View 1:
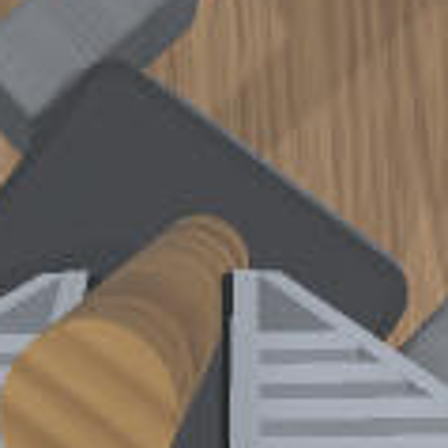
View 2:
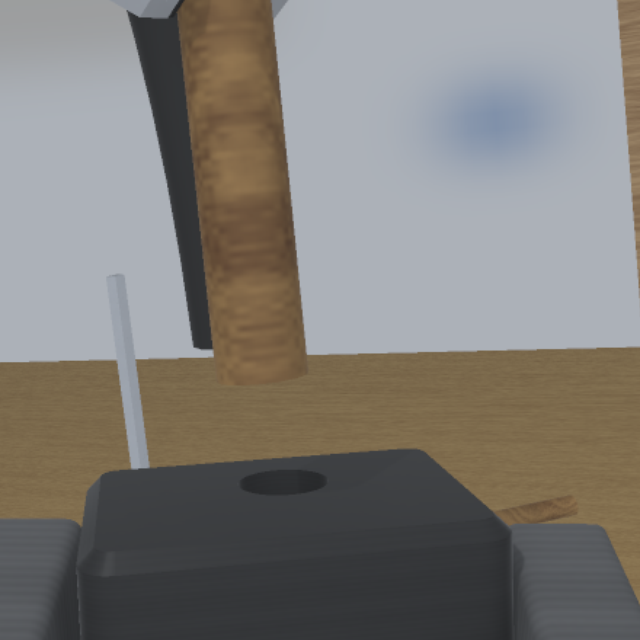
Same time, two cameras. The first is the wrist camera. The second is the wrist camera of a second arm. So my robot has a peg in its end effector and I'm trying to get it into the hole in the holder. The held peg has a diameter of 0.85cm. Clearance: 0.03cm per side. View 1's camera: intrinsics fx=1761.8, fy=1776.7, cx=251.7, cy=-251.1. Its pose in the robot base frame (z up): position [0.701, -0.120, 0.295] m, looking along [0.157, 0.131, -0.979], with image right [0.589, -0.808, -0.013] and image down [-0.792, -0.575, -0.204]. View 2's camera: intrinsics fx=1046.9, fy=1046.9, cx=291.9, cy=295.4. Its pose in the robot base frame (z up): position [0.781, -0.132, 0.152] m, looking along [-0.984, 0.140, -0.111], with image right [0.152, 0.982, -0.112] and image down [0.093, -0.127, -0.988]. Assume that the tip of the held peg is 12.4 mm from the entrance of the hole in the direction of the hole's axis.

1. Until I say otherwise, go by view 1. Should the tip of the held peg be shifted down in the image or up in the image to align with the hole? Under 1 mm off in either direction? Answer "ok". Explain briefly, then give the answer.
Leading end at x=200, y=265, hole at x=139, y=316
Gap along the axis ≈ 12.4 mm
Pushed straight in, it lands at x=213, y=261
Its miss has a component of 56.1 px up in the image
Scale that way ≈ 11.15 px/mm
Offset = 56.1 / 11.15 = 5.0 mm
Answer: down

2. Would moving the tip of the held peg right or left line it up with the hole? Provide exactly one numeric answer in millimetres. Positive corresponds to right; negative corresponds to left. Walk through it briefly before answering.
Leading end at x=200, y=265, hole at x=139, y=316
Gap along the axis ≈ 12.4 mm
Pushed straight in, it lands at x=213, y=261
Its miss has a component of 73.5 px right
Scale that way ≈ 10.53 px/mm
Offset = 73.5 / 10.53 = 7.0 mm
Answer: -7.0

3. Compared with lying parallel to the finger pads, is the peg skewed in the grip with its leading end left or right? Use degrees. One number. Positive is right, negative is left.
2

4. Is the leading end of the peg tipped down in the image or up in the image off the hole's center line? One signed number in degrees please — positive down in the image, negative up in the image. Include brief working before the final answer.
Leading end at x=200, y=265
50 mm back along its center line: x=139, y=345
If it were straight, that would be at x=118, y=290
The difference has a component of 54.6 px down in the image
At about 17.54 px/mm, that's 54.6 / 17.54 = 3.1 mm
Its back end leans asin(3.1 / 50) = 4° that way, so its leading end points up in the image
Answer: -4

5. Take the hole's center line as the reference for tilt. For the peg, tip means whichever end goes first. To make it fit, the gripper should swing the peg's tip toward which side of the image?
Right
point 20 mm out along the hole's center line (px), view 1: x=107, y=331
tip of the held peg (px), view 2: x=262, y=376
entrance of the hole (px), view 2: x=283, y=481
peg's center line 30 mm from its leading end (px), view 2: x=228, y=45
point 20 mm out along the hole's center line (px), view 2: x=275, y=284
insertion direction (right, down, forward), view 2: [0.04, 0.99, 0.10]
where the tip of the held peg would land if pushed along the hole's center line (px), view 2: x=267, y=508
